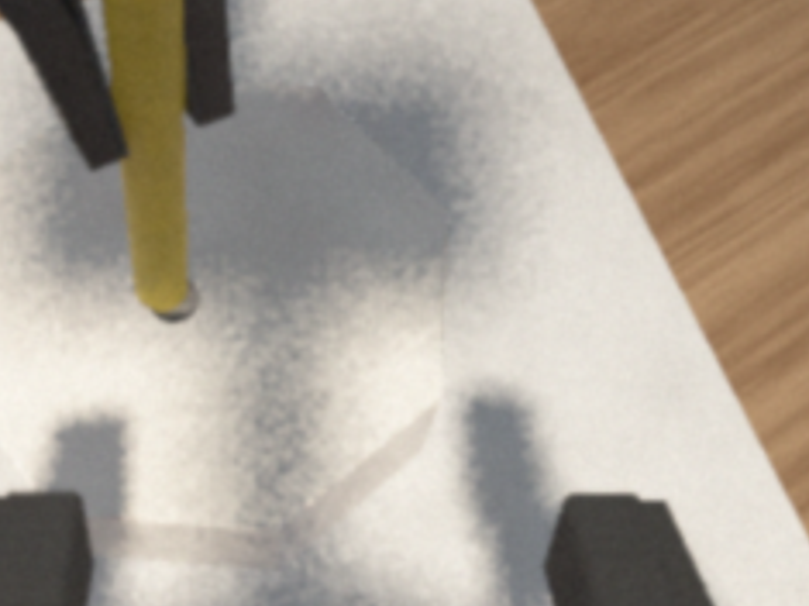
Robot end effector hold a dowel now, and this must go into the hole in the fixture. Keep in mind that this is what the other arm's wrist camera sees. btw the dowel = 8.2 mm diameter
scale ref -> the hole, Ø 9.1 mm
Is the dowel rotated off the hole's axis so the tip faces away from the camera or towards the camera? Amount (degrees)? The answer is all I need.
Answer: 1° towards

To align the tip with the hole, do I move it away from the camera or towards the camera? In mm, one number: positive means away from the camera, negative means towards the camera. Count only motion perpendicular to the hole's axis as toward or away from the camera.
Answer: 7.1

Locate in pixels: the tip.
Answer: [161, 287]

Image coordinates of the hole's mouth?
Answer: [174, 299]

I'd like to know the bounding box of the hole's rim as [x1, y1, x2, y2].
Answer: [148, 276, 200, 323]

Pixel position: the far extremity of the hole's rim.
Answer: [168, 276]

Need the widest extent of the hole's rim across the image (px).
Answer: 53

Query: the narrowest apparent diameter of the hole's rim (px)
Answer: 47

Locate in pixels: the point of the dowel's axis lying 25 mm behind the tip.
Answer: [154, 191]

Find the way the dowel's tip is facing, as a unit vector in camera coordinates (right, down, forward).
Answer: [-0.07, 0.39, 0.92]

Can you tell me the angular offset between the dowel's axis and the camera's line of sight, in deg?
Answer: 30

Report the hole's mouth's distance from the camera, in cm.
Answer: 18.0 cm

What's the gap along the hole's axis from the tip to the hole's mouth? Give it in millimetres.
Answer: 17.9 mm

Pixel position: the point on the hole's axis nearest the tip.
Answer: [161, 246]

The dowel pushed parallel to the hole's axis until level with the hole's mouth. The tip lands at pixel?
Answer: [174, 337]
